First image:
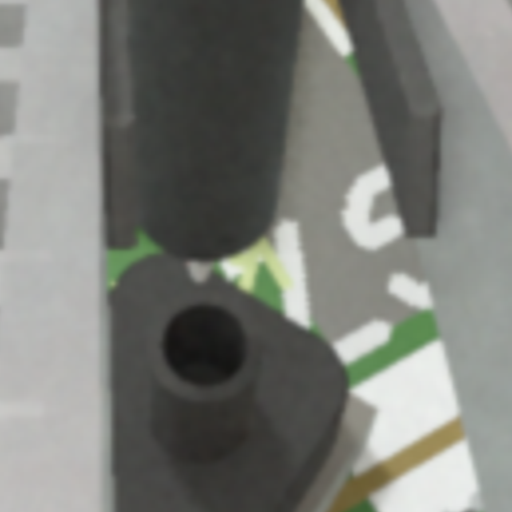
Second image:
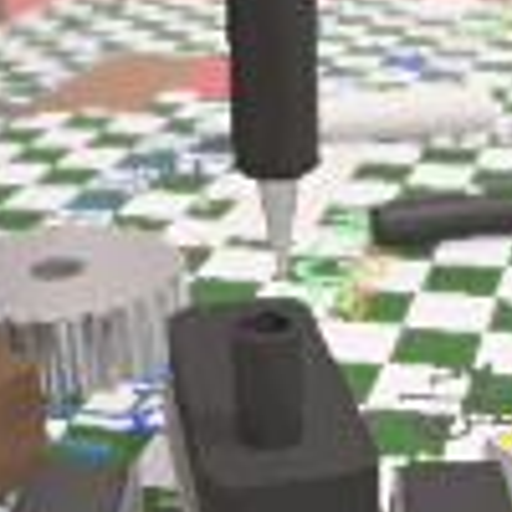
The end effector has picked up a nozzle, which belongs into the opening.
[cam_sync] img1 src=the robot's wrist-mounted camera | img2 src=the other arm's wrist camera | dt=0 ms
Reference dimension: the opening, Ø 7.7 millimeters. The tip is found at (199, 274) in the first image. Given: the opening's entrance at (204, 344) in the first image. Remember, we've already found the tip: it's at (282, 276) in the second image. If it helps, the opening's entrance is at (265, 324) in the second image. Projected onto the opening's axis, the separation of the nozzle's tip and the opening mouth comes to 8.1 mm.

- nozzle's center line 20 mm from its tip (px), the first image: (205, 174)
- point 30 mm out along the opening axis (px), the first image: (215, 203)
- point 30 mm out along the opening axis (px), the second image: (254, 120)
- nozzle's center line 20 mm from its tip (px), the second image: (276, 137)
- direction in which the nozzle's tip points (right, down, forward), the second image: [0.03, 0.94, 0.34]
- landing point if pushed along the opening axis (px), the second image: (284, 329)
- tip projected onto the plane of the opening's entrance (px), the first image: (197, 309)
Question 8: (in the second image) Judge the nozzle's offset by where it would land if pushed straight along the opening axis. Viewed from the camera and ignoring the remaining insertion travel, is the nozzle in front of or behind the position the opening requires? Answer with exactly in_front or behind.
in_front
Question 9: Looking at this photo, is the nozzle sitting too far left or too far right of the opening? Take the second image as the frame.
It's sitting too far right.
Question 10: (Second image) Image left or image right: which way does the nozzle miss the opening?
Image right
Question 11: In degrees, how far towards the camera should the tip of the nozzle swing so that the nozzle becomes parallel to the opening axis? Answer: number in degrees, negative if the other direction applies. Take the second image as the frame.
0
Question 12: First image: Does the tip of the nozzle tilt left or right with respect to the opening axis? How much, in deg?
0°
